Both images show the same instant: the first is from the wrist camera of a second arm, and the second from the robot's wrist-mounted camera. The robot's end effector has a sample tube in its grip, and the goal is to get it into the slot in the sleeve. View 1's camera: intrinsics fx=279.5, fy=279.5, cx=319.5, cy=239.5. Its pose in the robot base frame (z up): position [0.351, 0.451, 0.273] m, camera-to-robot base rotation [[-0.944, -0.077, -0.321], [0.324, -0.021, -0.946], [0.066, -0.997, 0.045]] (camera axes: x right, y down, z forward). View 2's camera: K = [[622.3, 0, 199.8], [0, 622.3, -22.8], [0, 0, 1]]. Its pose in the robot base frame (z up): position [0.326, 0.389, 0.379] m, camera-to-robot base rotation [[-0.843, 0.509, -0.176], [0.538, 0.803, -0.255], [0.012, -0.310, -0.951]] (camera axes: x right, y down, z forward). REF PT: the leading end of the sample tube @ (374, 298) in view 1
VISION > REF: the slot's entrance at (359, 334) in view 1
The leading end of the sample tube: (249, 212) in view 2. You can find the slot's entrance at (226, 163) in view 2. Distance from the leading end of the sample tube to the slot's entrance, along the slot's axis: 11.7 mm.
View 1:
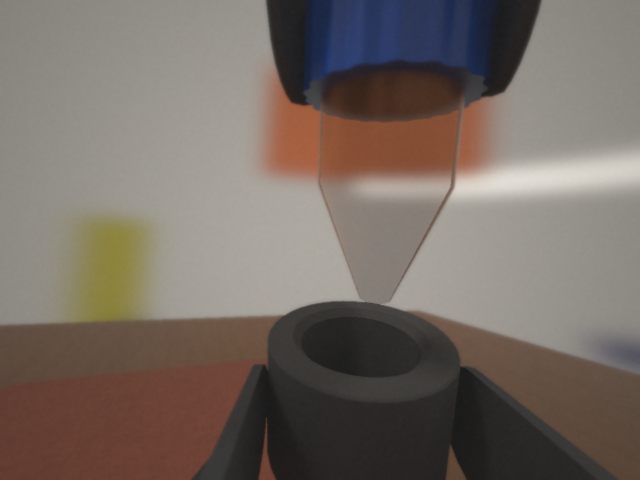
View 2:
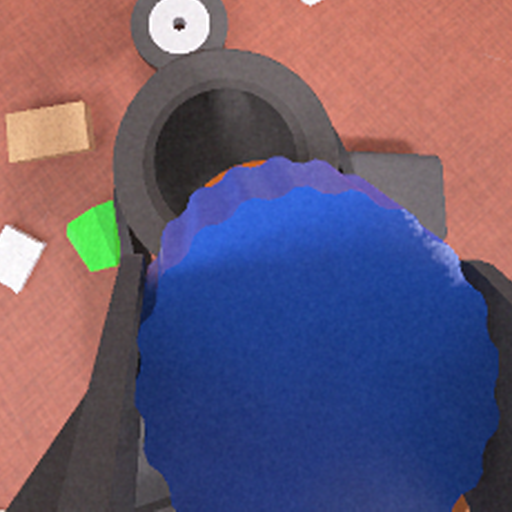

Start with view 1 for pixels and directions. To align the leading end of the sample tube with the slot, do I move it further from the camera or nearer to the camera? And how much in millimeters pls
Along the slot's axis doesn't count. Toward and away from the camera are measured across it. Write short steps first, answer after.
Tip at (374, 298), slot at (359, 334)
Gap along the axis ≈ 11.7 mm
Pushed straight in, it lands at (371, 349)
Its miss has a component of 13.8 px nearer to the camera
Scale that way ≈ 2.21 px/mm
Offset = 13.8 / 2.21 = 6.2 mm
Final answer: 6.2 mm further
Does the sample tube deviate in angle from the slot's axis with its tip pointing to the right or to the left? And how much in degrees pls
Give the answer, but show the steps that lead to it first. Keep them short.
Tip at (374, 298)
50 mm back along its center line: (393, 35)
If it were straight, that would be at (393, 35)
The difference has a component of 0.0 px to the left
At about 5.68 px/mm, that's 0.0 / 5.68 = 0.0 mm
Its rear end leans asin(0.0 / 50) = 0° that way
Final answer: 0 degrees
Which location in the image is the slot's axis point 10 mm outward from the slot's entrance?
(362, 294)
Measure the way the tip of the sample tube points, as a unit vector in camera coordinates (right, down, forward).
[-0.04, 0.99, 0.16]
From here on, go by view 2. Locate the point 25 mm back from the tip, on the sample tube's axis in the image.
(270, 262)
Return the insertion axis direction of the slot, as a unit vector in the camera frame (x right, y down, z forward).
[-0.03, 0.11, 0.99]
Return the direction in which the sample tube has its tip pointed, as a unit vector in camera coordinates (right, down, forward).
[-0.03, 0.11, 0.99]
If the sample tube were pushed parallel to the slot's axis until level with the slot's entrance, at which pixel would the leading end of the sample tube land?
(242, 195)
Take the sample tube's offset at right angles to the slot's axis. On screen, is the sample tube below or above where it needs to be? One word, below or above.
below
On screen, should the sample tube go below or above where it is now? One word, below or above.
above
